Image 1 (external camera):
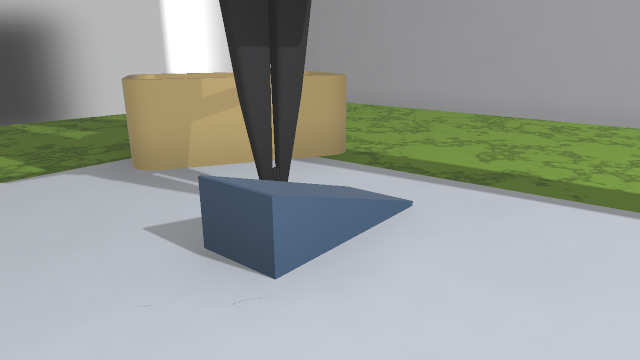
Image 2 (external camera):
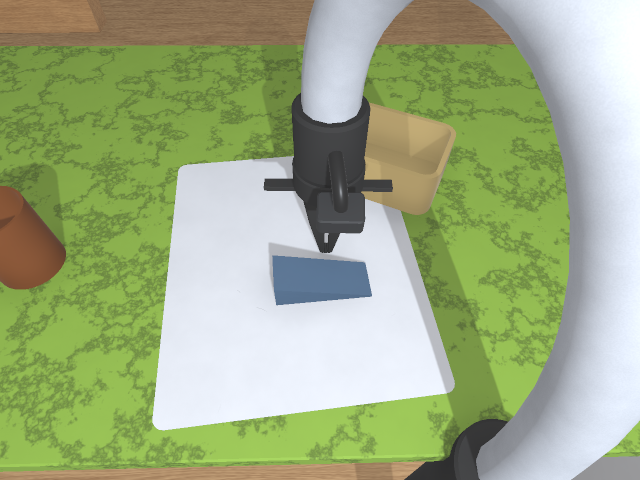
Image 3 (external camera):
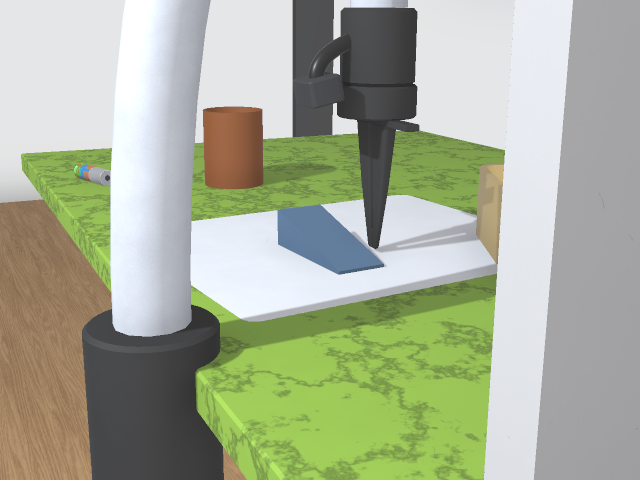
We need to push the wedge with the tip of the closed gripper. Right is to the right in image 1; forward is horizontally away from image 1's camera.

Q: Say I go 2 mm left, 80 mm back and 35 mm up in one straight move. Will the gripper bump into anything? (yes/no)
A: yes
